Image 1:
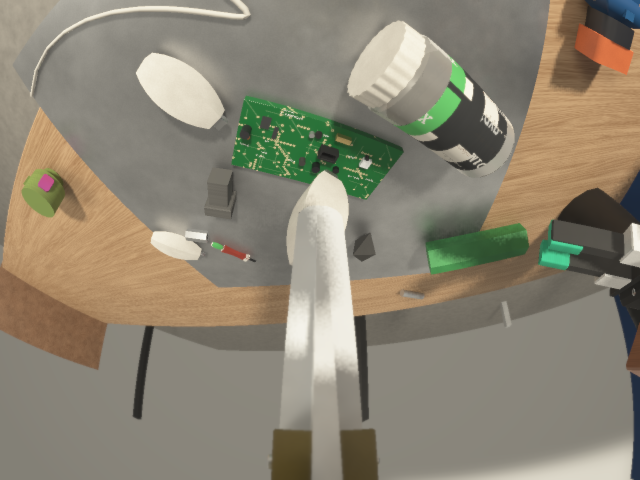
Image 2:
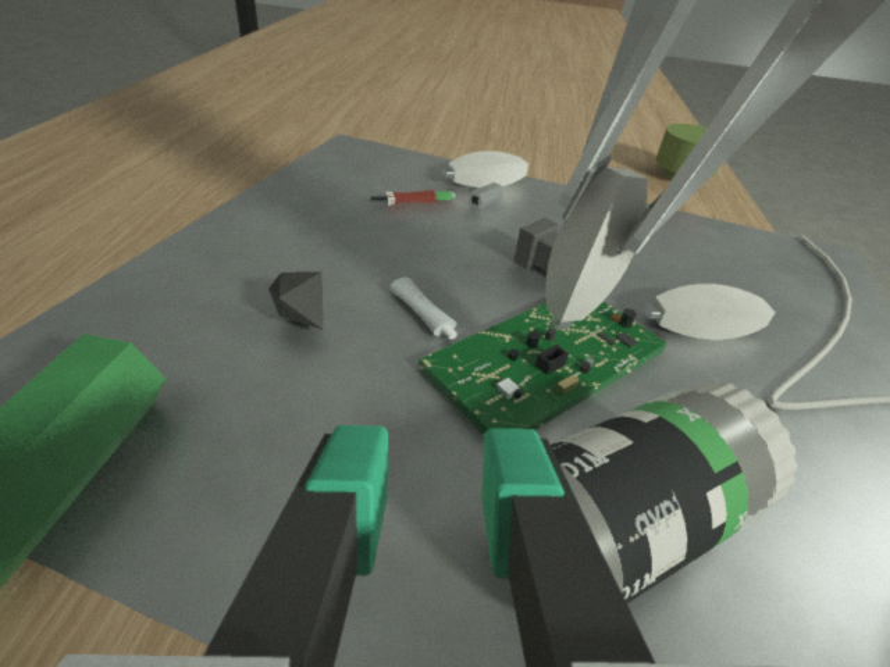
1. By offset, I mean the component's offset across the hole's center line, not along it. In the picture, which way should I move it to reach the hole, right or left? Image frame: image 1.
left
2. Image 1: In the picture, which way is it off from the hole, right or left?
right
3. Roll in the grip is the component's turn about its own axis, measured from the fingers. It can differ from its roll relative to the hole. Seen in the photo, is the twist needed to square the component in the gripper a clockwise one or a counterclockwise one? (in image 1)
It's a counterclockwise twist.
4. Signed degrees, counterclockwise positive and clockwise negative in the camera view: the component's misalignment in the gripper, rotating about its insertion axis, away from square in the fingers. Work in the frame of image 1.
-29°
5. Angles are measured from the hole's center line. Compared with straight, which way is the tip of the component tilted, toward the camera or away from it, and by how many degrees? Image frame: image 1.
Away from the camera, 5°
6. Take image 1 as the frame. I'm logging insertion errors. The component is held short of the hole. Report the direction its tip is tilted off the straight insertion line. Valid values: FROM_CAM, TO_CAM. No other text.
FROM_CAM
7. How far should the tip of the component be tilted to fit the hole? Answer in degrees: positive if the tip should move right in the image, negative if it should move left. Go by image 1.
-11°
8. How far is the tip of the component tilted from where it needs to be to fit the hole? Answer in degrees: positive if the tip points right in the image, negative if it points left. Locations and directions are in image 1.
+11°
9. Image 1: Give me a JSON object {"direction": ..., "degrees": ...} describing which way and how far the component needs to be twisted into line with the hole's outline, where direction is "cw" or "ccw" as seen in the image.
{"direction": "ccw", "degrees": 9}
